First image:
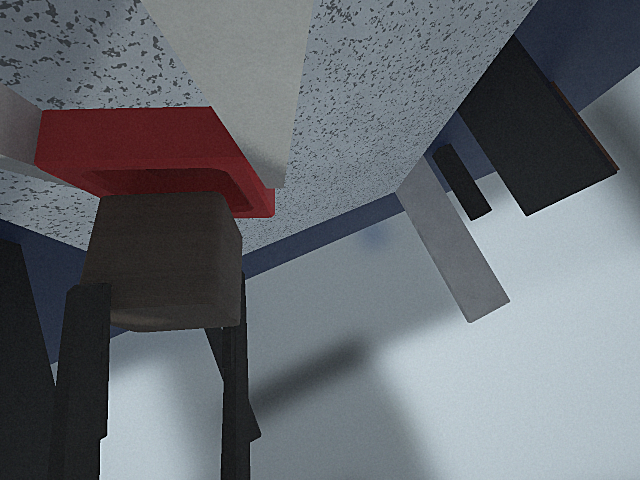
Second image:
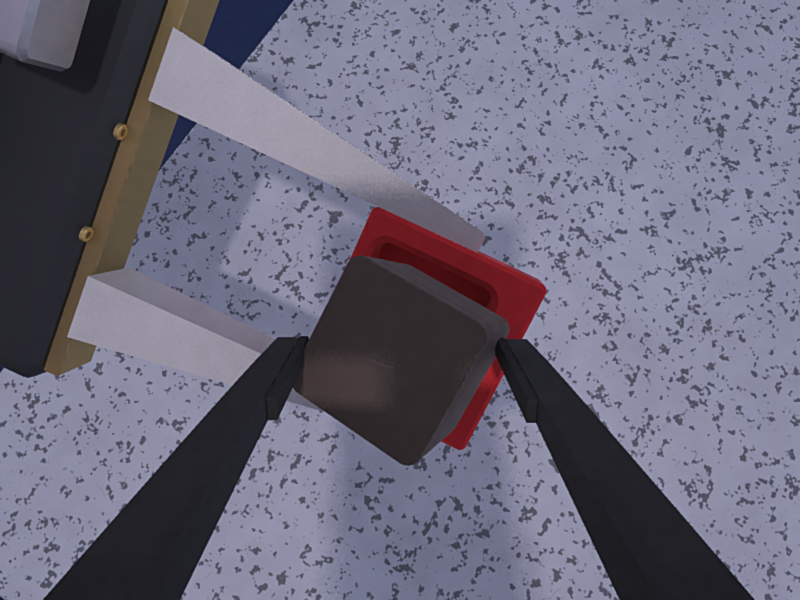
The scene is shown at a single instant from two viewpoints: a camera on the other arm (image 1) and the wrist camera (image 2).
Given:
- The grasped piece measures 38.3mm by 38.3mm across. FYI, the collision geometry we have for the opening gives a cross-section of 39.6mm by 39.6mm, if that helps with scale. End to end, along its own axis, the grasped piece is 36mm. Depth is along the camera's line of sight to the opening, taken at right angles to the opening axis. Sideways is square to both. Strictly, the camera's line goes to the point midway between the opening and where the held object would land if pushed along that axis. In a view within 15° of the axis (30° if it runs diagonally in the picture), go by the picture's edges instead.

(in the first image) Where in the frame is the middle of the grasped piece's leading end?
(181,221)
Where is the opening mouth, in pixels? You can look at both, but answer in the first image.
(181,195)
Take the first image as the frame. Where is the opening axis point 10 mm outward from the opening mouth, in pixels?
(179,223)
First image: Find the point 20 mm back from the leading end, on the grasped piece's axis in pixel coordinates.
(175,273)
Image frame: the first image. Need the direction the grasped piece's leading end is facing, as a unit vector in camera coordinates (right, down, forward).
[-0.08, -0.91, 0.41]
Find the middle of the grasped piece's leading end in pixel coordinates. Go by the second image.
(425,347)
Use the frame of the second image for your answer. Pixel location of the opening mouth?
(409,323)
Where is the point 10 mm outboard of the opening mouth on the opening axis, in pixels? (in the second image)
(404,330)
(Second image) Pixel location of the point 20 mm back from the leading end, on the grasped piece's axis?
(403,353)
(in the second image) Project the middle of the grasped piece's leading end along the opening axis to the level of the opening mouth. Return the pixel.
(427,342)
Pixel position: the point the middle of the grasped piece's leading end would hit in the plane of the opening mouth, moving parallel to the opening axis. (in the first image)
(182,202)
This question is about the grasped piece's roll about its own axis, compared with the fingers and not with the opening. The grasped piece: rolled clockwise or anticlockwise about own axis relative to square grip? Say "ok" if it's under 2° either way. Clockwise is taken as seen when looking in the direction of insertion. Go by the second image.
clockwise
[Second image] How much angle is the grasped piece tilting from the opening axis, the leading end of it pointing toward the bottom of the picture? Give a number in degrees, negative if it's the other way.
7.8
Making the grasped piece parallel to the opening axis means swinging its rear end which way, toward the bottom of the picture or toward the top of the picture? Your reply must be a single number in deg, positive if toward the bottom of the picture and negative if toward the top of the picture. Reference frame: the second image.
7.8
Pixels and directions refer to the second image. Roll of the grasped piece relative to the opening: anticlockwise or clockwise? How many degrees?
clockwise, 2.3°
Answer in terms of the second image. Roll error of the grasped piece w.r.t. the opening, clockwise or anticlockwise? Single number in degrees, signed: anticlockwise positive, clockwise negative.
-2.3
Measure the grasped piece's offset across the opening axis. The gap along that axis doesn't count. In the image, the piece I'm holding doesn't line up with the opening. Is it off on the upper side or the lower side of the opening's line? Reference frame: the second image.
lower
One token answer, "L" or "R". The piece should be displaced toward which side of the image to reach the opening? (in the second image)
L
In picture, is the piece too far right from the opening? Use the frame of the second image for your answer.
Yes
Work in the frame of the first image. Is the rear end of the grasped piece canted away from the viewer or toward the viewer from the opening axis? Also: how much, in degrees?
toward, 12.8°
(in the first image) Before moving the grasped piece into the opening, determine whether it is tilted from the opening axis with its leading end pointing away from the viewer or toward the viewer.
away
